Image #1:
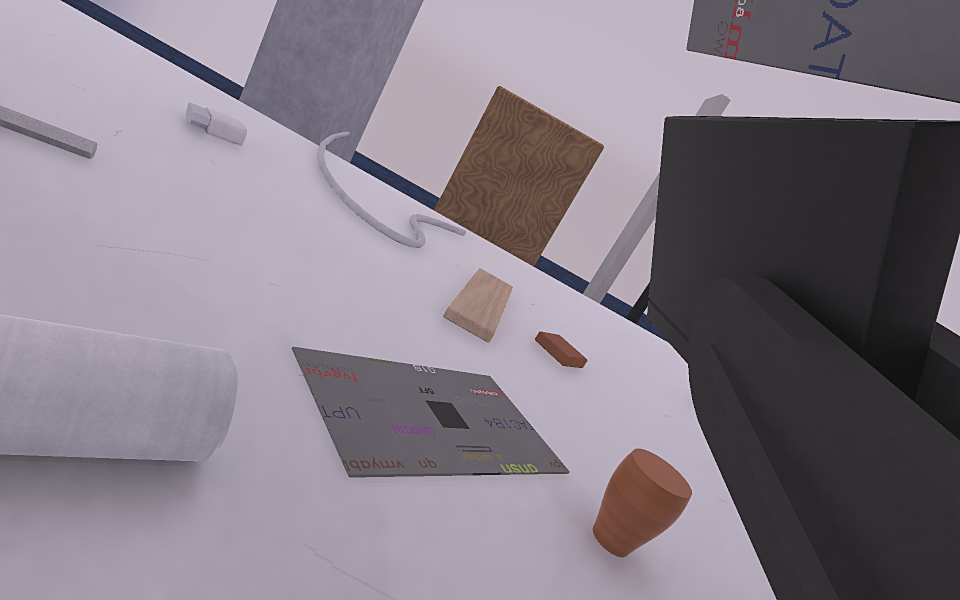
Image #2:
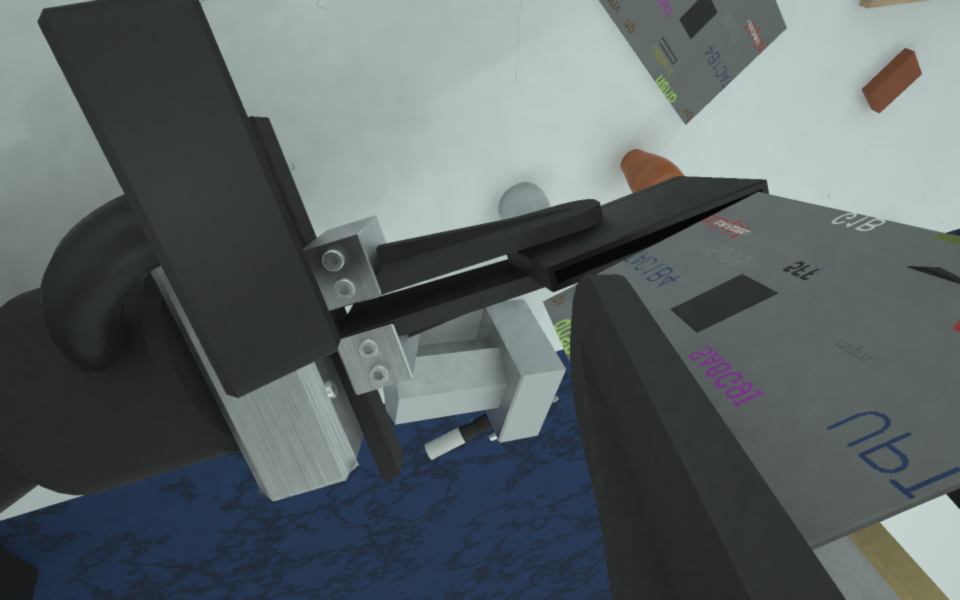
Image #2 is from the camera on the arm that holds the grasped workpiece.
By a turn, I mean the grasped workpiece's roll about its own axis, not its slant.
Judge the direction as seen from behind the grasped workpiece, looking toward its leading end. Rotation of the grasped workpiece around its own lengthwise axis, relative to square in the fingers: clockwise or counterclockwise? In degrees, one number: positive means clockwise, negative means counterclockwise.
-27
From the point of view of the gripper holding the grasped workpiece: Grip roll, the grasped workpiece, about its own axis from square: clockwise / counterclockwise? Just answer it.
counterclockwise
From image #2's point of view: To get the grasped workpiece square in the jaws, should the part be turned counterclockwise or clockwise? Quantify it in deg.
27° clockwise
